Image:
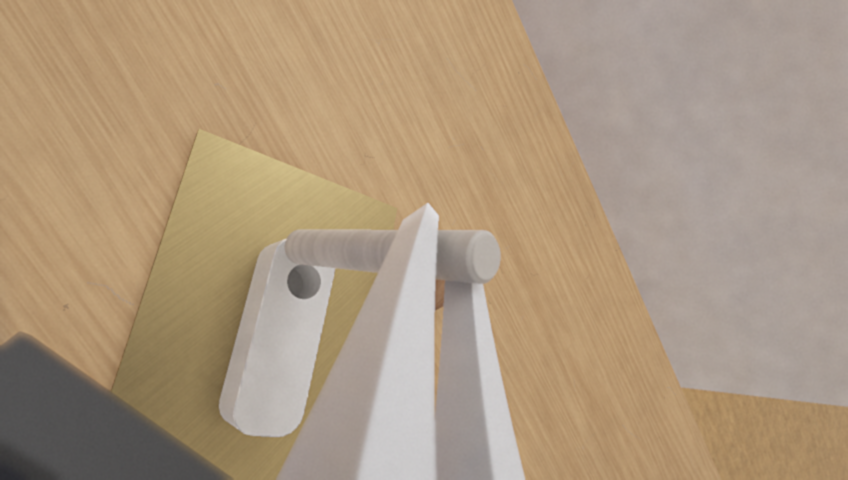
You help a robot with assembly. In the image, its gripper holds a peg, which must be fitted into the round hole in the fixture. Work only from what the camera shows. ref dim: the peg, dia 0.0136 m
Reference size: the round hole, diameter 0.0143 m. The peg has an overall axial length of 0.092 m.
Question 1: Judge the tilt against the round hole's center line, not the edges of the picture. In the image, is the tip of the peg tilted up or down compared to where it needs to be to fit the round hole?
up
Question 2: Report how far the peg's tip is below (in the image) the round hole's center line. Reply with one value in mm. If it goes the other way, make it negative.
-13.9
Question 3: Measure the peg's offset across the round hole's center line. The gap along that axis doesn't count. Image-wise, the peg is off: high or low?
High
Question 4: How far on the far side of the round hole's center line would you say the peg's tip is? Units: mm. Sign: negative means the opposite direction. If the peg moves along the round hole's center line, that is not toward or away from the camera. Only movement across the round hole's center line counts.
-1.3
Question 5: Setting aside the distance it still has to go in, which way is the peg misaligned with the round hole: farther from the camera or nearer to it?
Nearer
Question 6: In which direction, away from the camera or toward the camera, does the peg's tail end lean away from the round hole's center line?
Away
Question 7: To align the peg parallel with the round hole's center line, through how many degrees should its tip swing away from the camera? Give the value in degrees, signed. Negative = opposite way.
6
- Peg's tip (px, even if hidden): x=299, y=246
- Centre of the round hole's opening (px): x=304, y=281
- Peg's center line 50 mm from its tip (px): x=380, y=251
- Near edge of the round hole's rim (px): x=287, y=285
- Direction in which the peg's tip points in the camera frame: [-0.71, -0.02, 0.71]
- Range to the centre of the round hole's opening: 19.2 cm
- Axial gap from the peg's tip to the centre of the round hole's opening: 5.8 mm
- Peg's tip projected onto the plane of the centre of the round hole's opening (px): x=293, y=248
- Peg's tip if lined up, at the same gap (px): x=310, y=280
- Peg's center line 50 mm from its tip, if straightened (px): x=361, y=226
